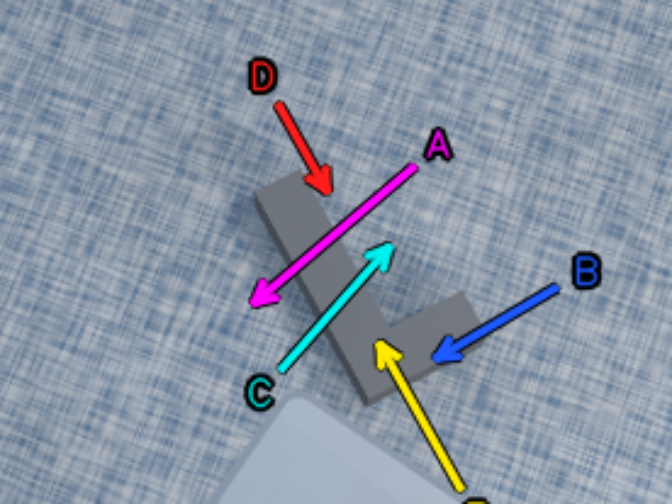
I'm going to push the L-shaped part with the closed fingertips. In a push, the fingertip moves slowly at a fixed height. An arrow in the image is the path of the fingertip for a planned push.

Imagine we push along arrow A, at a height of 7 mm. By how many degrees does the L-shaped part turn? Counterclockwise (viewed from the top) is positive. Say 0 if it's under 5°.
53
